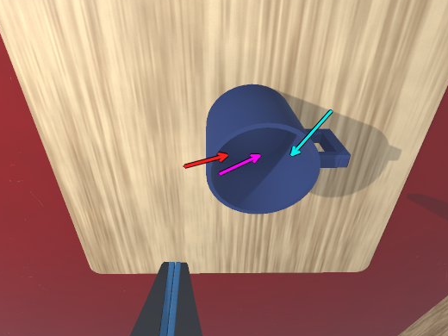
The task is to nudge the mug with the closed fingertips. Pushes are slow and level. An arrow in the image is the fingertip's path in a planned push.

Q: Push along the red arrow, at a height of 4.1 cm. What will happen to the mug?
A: It slides along with almost no turn.
